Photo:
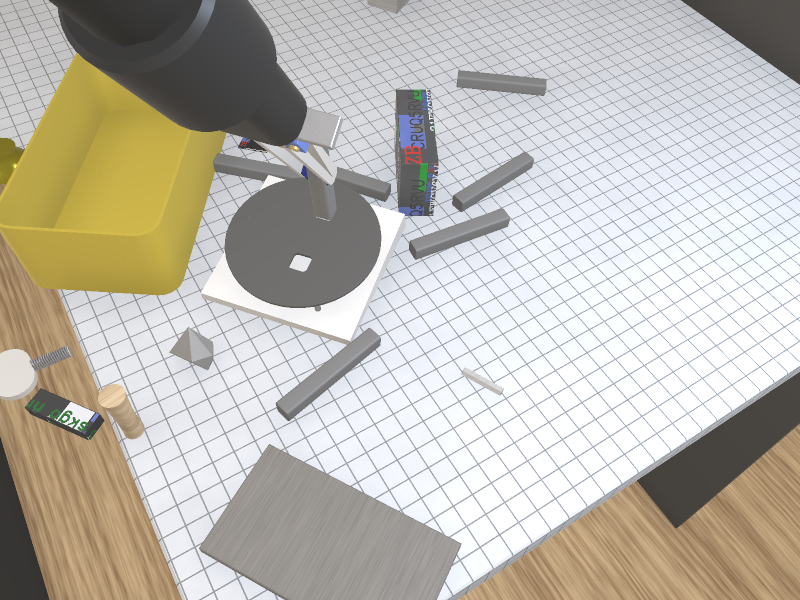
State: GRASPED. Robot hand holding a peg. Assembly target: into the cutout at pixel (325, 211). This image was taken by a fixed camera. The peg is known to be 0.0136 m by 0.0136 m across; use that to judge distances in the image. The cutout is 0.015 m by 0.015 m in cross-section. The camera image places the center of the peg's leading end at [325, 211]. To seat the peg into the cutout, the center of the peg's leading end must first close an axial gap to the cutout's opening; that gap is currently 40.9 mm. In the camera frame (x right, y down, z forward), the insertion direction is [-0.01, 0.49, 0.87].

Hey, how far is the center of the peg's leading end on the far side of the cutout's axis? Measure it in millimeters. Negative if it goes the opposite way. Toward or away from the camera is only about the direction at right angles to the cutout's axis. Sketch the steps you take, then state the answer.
Leading end at [325, 211], cutout at [325, 211]
Gap along the axis ≈ 40.9 mm
Pushed straight in, it lands at [330, 242]
Its miss has a component of 31.1 px toward the camera
Scale that way ≈ 1.01 px/mm
Offset = 31.1 / 1.01 = 30.8 mm
Answer: -30.8

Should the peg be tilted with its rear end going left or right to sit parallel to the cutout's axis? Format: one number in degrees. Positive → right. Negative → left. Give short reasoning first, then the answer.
Leading end at [325, 211]
30 mm back along its center line: [321, 186]
If it were straight, that would be at [321, 186]
The difference has a component of 0.1 px left
At about 1.41 px/mm, that's 0.1 / 1.41 = 0.1 mm
Its rear end leans asin(0.1 / 30) = 0° that way
Answer: 0

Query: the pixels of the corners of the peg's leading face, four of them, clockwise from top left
[321, 203], [336, 207], [330, 220], [314, 216]

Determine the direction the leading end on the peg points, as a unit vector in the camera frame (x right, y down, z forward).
[-0.01, 0.49, 0.87]

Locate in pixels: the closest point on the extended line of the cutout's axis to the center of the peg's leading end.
[320, 179]
